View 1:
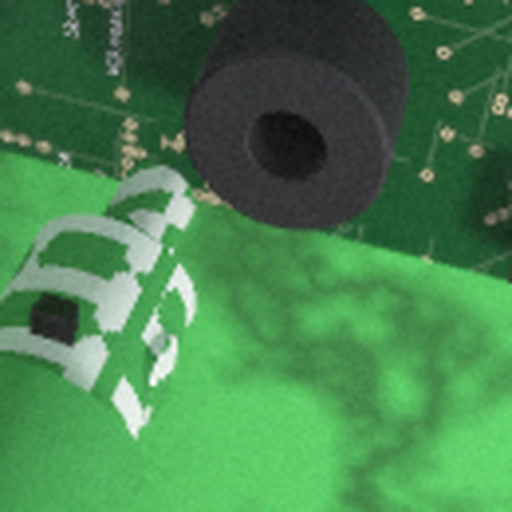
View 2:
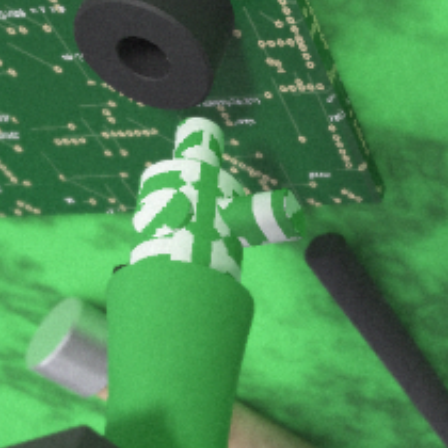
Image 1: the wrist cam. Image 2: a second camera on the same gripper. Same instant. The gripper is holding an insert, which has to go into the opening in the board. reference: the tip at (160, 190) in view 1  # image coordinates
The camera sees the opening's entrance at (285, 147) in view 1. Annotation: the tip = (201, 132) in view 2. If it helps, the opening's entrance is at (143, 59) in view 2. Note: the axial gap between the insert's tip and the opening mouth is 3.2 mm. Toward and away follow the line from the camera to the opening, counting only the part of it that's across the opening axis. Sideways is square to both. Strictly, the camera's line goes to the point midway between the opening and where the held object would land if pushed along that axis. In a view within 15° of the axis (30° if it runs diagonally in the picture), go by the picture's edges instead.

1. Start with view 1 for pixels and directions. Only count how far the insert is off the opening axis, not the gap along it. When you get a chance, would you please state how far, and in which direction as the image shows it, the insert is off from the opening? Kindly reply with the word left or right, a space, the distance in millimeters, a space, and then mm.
left 6.6 mm
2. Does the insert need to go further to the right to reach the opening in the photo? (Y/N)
Y
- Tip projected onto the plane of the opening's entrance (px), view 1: (171, 164)
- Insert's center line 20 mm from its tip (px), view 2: (184, 281)
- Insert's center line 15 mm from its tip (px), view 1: (78, 349)
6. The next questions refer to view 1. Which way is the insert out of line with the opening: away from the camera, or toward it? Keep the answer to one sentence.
It is out of line away from the camera.
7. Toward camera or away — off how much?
5.1 mm away from the camera.
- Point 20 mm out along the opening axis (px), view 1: (222, 333)
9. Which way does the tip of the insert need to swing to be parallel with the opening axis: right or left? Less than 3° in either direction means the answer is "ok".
Left
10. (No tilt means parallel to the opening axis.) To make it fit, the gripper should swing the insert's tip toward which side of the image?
Left
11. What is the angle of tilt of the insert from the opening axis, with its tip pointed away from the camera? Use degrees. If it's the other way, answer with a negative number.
-10
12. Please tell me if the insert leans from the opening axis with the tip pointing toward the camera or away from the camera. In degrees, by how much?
10° toward
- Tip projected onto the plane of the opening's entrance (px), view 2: (208, 113)
